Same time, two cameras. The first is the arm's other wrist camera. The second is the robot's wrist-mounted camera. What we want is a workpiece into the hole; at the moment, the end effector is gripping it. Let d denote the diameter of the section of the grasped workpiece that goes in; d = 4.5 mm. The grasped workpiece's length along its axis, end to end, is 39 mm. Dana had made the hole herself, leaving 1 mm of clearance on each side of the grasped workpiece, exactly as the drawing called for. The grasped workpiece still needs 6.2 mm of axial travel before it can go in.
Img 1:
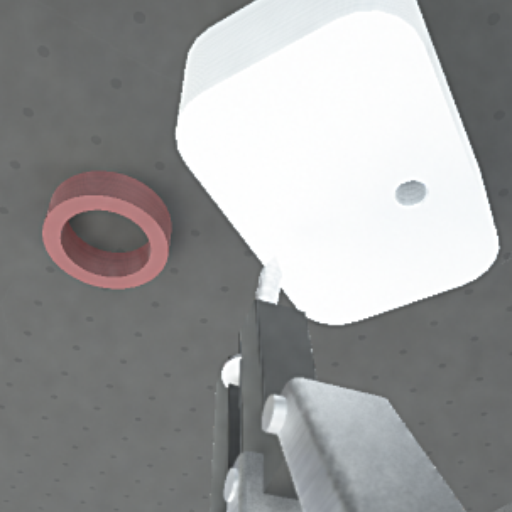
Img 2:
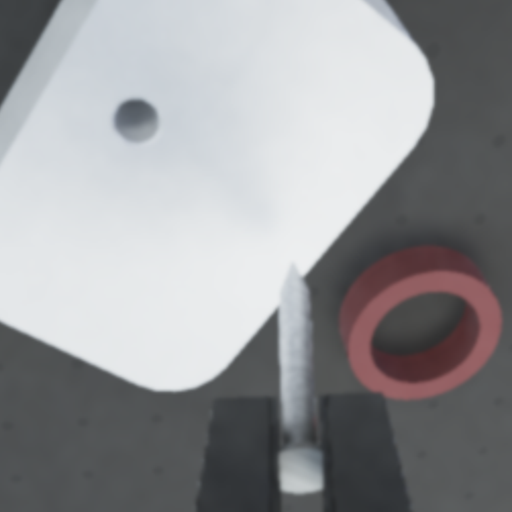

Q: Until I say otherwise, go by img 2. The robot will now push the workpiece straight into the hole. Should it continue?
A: Not yet. Swing the workpiece's tail end 9° right and 9° to the near side, pivoting on its tip. Move the workpiece 17.7 mm left and 24.3 mm to the near side. Then slide it straight in.
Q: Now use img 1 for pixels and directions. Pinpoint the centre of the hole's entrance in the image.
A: (410, 194)
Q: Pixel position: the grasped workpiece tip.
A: (275, 256)
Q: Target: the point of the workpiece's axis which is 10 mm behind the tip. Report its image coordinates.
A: (269, 282)
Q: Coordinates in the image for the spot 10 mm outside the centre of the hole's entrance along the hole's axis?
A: (416, 227)
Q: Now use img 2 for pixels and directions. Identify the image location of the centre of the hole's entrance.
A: (137, 122)
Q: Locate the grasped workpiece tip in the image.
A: (292, 262)
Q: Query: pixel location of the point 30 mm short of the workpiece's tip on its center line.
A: (298, 414)
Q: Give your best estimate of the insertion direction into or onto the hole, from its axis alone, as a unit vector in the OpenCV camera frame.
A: [-0.17, -0.70, 0.70]
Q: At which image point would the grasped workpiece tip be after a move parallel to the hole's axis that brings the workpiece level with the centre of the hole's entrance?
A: (286, 242)
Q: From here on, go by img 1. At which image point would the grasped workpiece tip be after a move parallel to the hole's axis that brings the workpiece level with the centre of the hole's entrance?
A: (275, 237)
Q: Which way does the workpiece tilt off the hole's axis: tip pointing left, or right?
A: Right
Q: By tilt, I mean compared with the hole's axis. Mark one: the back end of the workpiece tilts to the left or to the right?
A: left
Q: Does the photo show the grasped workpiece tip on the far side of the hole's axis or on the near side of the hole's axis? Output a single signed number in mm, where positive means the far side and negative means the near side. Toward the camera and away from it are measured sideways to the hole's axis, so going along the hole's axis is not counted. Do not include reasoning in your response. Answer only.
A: 7.4
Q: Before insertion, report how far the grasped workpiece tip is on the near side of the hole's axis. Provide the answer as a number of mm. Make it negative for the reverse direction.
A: -7.4
